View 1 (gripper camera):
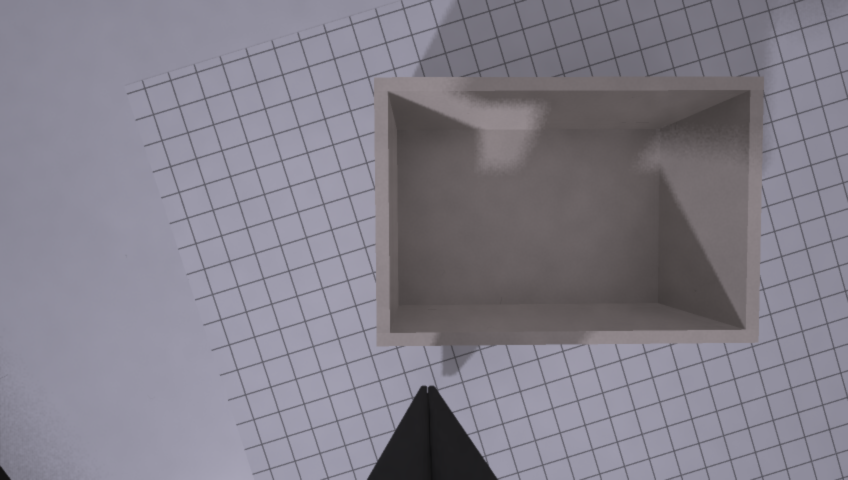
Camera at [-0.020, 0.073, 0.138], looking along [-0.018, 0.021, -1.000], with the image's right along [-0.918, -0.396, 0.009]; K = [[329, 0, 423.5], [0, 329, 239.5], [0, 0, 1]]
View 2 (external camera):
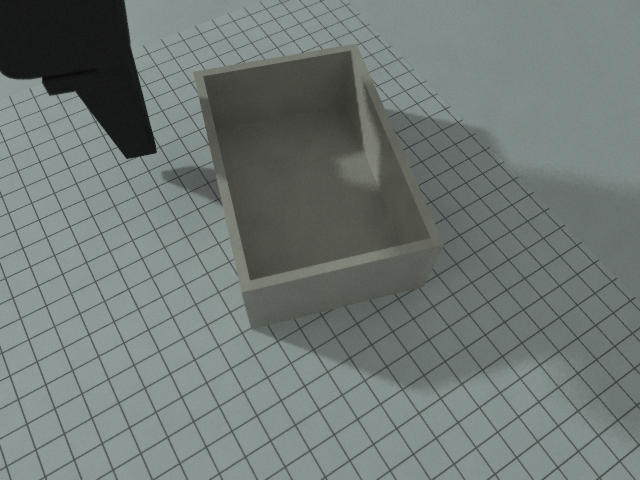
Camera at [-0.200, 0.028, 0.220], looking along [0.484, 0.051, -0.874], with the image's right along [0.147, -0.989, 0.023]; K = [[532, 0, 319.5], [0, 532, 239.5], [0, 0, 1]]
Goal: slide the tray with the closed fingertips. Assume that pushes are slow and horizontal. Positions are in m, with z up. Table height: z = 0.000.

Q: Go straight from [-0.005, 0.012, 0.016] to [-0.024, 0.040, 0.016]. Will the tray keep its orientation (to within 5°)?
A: No
